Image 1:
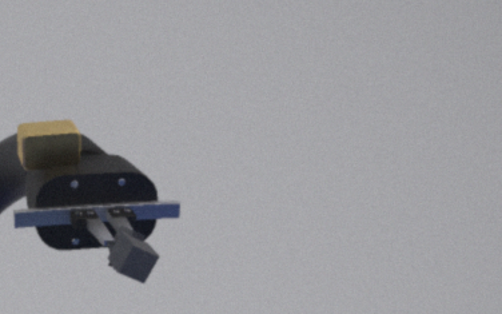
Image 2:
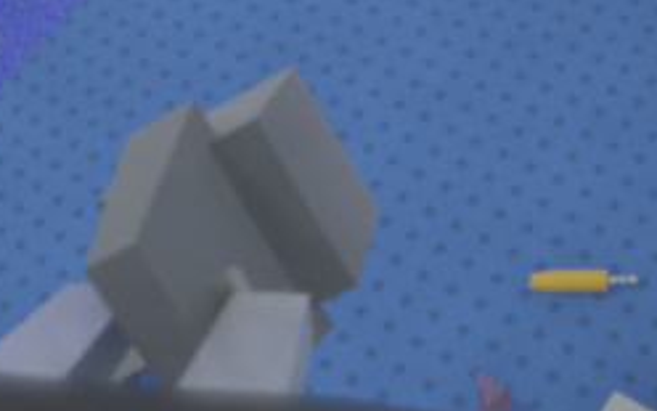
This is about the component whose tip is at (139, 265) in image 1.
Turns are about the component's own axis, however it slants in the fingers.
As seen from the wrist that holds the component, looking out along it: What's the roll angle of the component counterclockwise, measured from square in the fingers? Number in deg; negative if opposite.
28
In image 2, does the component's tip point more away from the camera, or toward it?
away
